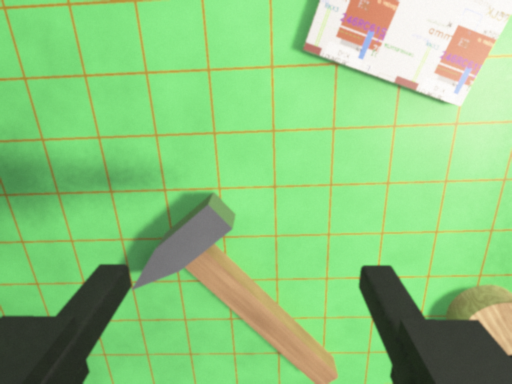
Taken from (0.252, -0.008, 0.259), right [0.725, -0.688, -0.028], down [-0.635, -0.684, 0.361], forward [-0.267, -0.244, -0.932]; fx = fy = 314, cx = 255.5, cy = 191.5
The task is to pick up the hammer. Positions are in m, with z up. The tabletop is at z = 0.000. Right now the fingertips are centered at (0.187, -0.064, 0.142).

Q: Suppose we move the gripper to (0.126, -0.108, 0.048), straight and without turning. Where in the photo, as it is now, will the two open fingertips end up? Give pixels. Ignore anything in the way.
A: (172, 280) and (298, 281)

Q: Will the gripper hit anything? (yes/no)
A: no

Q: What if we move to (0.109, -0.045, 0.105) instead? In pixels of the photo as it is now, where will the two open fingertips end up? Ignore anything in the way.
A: (51, 291) and (217, 292)

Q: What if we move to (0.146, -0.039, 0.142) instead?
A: (34, 292) and (253, 293)

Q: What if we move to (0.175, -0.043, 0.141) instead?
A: (78, 261) and (307, 261)
